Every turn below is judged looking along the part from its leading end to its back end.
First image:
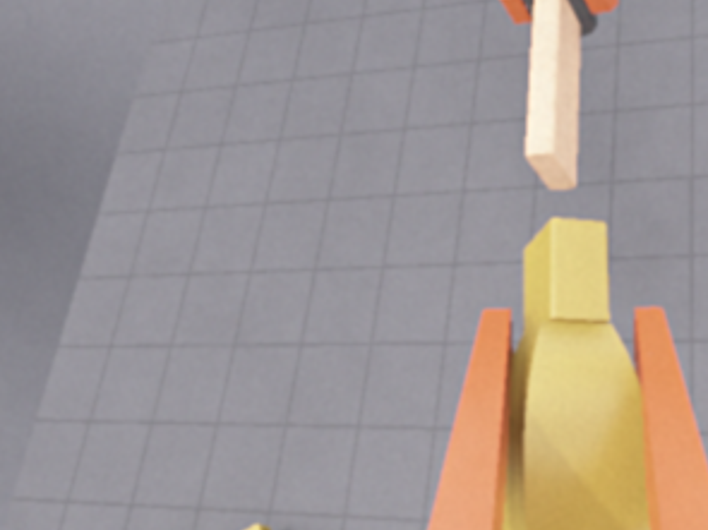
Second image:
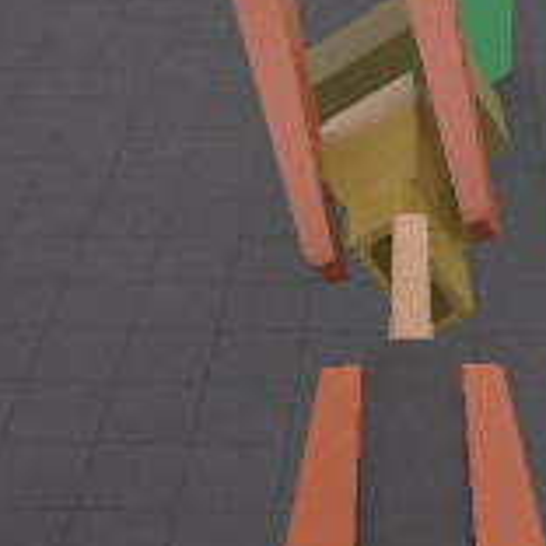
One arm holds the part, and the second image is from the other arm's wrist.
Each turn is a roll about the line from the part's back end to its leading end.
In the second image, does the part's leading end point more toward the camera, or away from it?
toward
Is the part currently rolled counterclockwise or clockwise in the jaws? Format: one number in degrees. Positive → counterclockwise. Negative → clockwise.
16
